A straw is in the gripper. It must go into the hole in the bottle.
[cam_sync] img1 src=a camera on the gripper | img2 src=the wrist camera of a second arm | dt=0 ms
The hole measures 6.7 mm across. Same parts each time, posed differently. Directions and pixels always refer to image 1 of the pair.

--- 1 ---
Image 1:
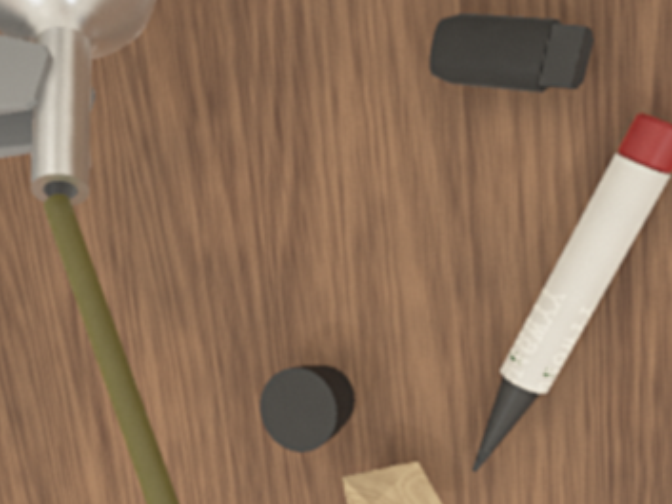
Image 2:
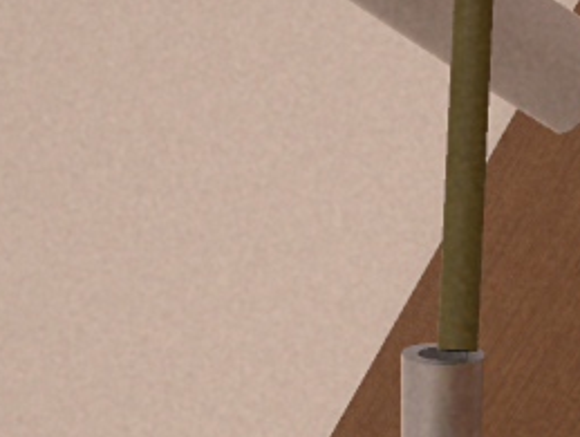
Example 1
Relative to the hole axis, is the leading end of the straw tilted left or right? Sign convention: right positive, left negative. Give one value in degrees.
-17
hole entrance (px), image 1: (60, 190)
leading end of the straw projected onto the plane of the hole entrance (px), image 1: (57, 198)
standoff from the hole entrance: 1.1 mm

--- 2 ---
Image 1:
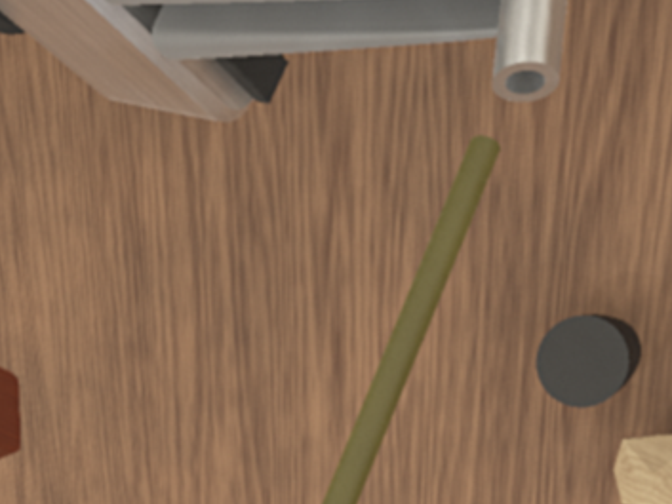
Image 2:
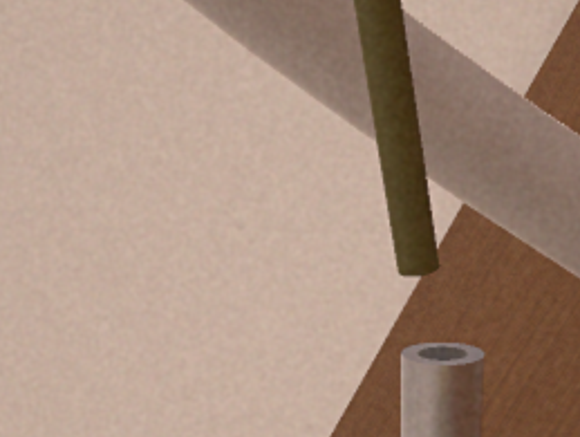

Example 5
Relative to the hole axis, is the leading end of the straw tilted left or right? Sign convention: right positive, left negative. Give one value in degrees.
14
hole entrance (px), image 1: (525, 82)
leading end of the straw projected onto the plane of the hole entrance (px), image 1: (492, 78)
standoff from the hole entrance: 12.5 mm

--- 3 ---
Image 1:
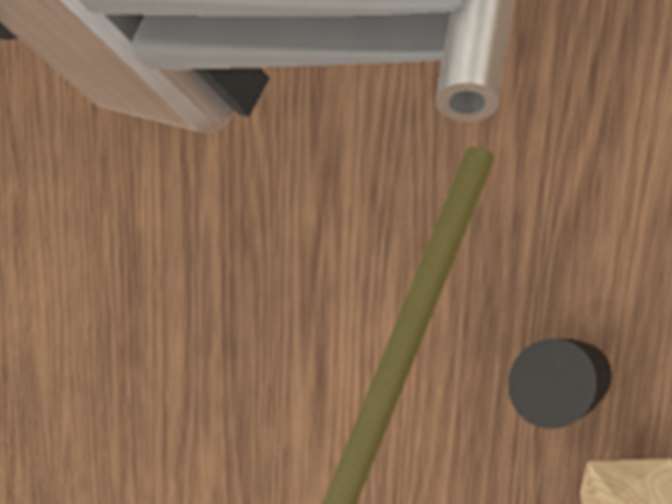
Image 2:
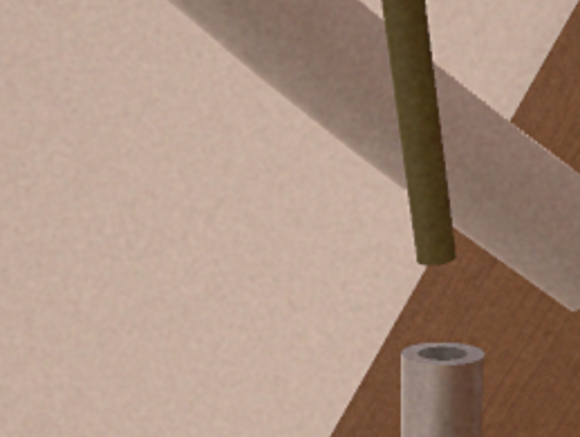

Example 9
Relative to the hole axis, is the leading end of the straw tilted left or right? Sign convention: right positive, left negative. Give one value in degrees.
12
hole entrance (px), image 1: (466, 102)
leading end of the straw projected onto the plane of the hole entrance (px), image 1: (489, 94)
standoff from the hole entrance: 11.9 mm

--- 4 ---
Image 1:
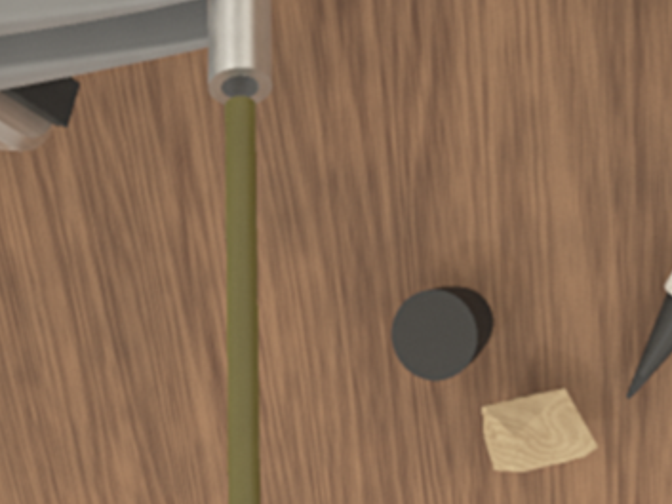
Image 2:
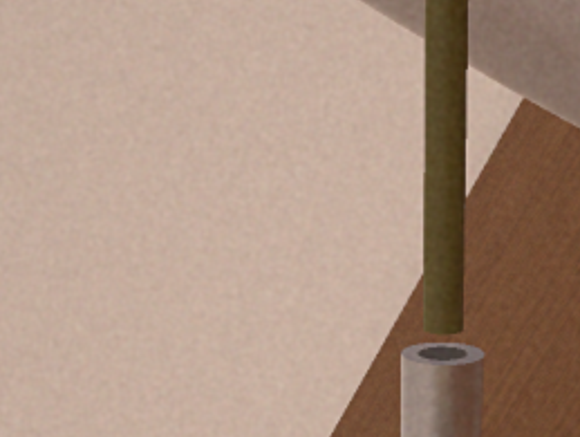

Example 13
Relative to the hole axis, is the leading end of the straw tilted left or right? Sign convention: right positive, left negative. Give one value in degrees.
0
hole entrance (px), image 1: (240, 87)
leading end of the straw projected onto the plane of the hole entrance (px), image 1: (240, 87)
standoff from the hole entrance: 3.3 mm

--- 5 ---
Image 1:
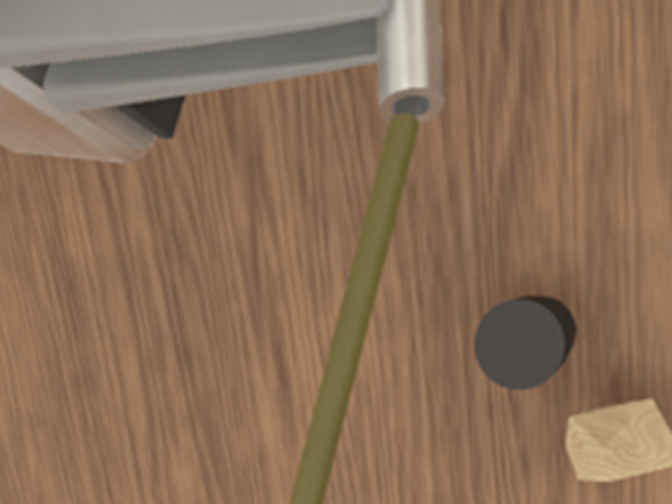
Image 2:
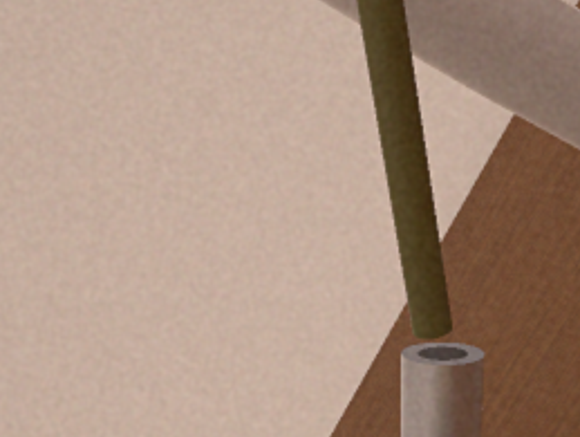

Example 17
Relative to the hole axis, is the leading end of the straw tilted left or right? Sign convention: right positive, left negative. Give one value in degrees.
15
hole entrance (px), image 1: (411, 106)
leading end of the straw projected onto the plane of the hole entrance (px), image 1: (403, 104)
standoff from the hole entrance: 3.5 mm
